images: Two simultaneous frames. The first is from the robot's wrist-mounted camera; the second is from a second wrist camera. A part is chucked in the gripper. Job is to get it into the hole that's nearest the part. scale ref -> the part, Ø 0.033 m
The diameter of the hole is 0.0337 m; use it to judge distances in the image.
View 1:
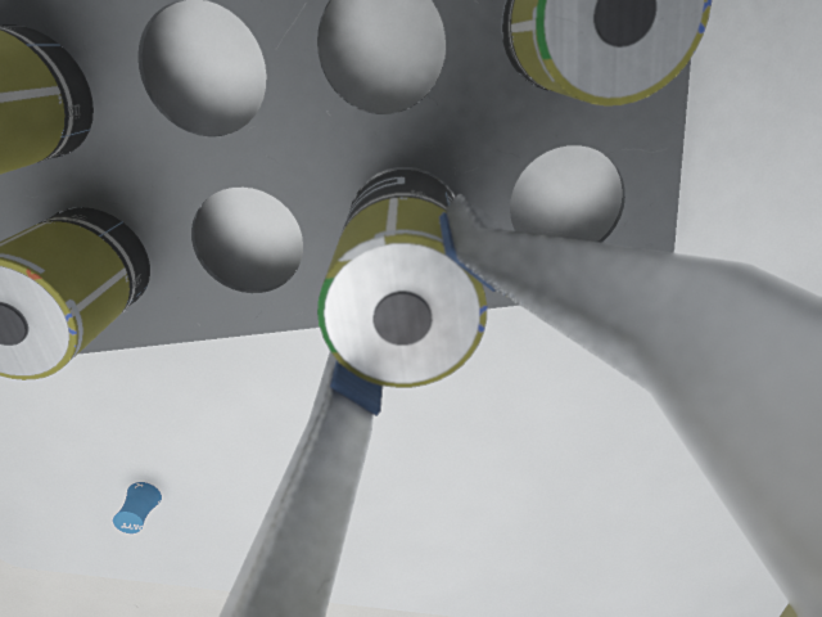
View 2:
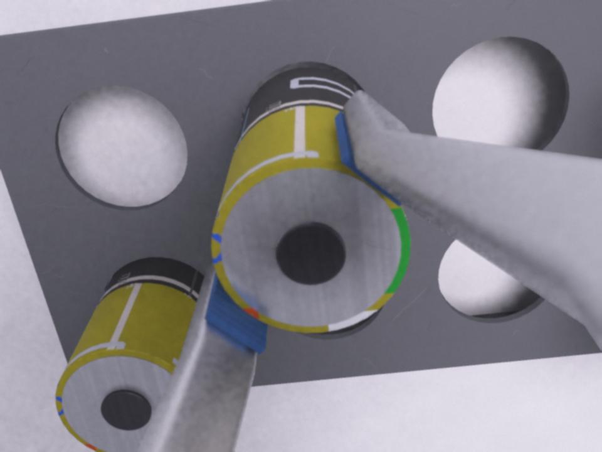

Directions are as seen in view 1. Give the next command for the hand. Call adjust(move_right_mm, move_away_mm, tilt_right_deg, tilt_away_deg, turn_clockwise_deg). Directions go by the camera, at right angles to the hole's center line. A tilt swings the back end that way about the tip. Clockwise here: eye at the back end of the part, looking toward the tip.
adjust(0.0, 0.2, 0, 0, 0)
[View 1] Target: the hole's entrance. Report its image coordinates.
[404, 223]
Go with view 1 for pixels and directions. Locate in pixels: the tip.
[404, 226]
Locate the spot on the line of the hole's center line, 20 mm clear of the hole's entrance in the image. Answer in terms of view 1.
[404, 245]
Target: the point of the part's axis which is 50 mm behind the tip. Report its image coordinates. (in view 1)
[403, 294]
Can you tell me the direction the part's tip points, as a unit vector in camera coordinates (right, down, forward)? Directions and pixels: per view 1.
[0.00, -0.42, 0.91]
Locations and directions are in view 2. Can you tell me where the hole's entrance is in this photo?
[308, 128]
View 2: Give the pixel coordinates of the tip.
[308, 133]
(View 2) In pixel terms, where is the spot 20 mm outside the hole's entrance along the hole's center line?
[308, 156]
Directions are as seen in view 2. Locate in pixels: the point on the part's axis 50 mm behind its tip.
[310, 222]
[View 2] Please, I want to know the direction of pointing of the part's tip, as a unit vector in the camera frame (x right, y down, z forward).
[0.00, -0.45, 0.89]
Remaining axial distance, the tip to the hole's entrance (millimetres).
3.1 mm
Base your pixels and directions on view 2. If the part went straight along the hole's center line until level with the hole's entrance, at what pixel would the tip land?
[308, 129]
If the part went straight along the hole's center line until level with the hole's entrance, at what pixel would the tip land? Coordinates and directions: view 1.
[404, 223]
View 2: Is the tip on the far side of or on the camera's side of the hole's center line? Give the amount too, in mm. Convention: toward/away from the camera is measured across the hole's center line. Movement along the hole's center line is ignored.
far side, 0.2 mm
